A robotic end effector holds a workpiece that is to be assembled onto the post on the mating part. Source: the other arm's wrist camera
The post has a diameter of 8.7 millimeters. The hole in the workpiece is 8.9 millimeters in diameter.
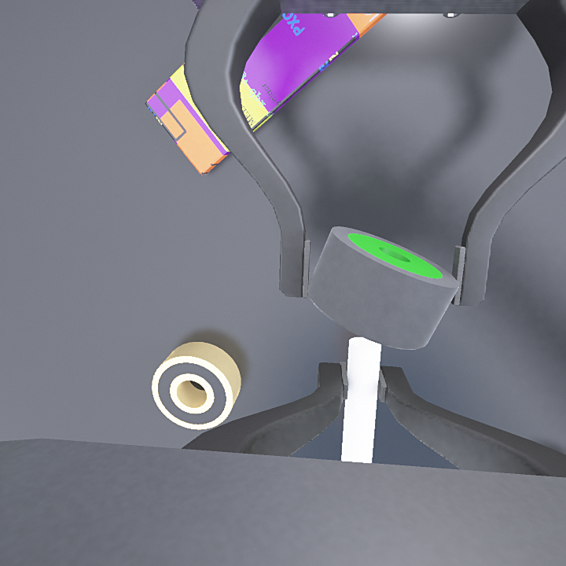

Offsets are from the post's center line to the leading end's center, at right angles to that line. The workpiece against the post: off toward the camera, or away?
away

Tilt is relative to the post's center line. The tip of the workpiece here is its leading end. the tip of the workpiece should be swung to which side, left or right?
right

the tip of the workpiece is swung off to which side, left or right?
left

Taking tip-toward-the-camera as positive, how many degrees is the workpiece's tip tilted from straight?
-6 degrees

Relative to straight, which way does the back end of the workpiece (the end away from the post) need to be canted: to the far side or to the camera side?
Far side
